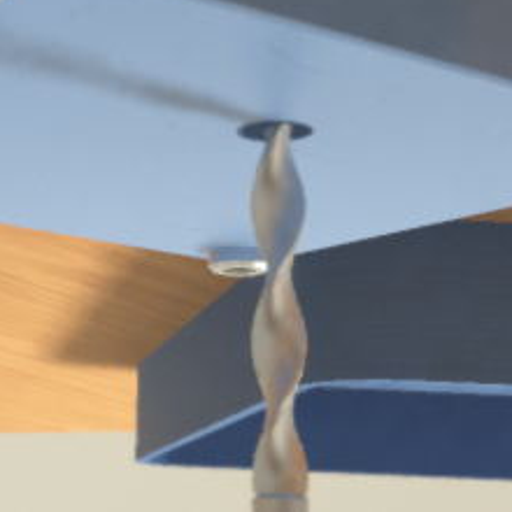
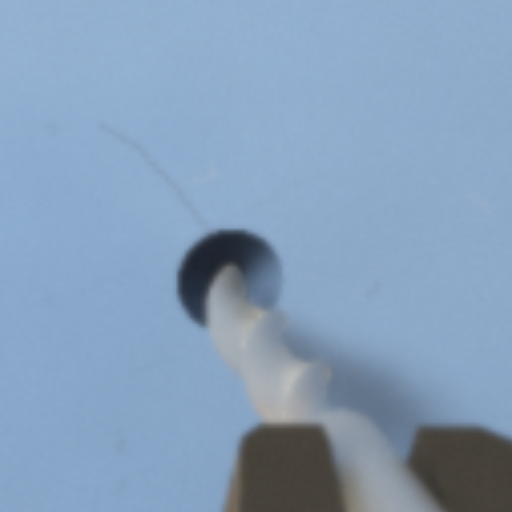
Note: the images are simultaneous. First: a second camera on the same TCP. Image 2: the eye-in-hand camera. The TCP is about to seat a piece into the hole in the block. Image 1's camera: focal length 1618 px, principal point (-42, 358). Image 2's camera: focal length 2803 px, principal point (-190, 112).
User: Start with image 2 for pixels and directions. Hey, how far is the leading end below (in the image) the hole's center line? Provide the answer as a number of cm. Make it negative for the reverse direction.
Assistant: 0.1
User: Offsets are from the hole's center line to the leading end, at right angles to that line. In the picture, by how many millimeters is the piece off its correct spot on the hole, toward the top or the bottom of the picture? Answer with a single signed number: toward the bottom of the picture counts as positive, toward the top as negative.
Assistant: +1 mm
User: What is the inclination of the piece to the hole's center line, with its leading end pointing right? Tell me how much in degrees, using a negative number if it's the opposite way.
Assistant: 1
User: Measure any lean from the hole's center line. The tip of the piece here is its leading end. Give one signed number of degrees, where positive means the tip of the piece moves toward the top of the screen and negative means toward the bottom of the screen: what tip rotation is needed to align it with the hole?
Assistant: 2
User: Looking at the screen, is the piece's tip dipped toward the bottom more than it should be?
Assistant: Yes
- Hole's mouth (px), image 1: (274, 131)
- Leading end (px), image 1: (277, 130)
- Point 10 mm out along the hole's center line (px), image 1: (273, 250)
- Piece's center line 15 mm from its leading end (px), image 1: (278, 312)
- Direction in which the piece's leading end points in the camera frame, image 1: [0.01, -0.99, 0.11]
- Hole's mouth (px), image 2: (229, 281)
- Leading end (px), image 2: (229, 301)
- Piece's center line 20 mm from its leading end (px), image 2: (298, 396)
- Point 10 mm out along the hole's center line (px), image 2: (266, 329)
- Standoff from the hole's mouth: 0.0 cm
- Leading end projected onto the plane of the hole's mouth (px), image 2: (229, 300)
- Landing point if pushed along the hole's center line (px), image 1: (277, 127)
